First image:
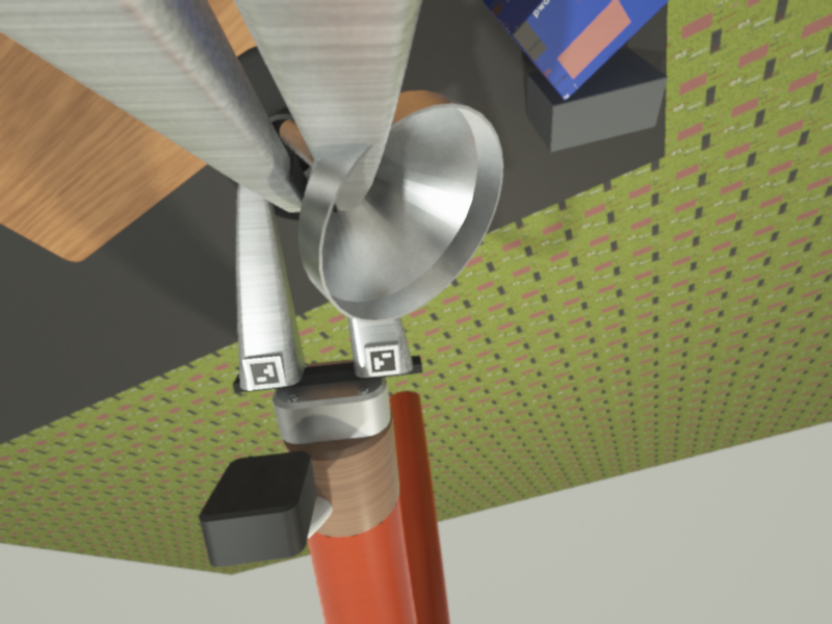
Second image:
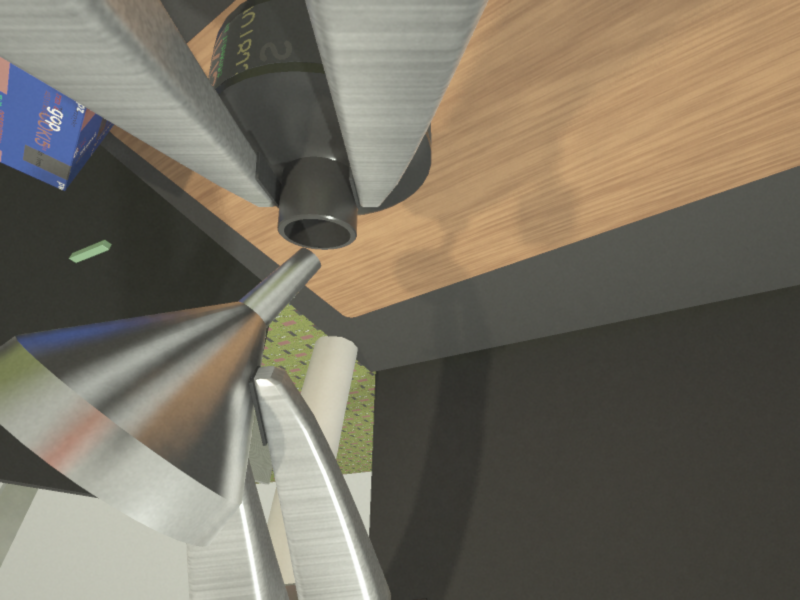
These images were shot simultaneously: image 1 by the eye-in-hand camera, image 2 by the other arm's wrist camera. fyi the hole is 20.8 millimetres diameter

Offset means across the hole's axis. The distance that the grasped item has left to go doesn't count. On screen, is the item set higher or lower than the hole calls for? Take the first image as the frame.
higher
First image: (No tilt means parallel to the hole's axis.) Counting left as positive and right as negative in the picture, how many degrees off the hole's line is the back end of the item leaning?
-34°
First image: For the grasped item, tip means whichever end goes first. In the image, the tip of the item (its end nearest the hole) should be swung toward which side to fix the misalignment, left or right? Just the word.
right
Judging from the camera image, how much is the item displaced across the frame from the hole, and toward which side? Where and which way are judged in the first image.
3.0 mm toward the right
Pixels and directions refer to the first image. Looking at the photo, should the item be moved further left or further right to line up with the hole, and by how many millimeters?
Further left, 3.0 mm
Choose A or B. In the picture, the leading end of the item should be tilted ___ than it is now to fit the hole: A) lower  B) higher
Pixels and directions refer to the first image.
A
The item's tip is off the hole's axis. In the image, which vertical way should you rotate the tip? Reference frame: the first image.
Down
